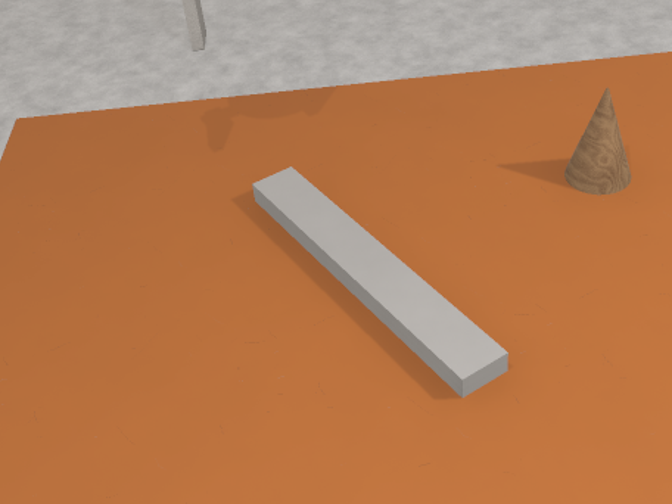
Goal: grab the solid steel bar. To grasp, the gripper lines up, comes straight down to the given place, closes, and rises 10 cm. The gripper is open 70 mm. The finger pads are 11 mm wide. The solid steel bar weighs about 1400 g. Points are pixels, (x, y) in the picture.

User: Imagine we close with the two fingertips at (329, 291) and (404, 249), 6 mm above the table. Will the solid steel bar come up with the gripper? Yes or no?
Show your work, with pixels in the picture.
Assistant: Way in: clear.
The fingers overlap it by 12 mm from their tips.
Width at the pads: 38 mm
Once gripped, the pads press on it head-on.
Weight: about 1400 g
Center of mass: (365, 267), 1 mm horizontally from the middle of where it's gripped
The pads can hold that.
Answer: Yes
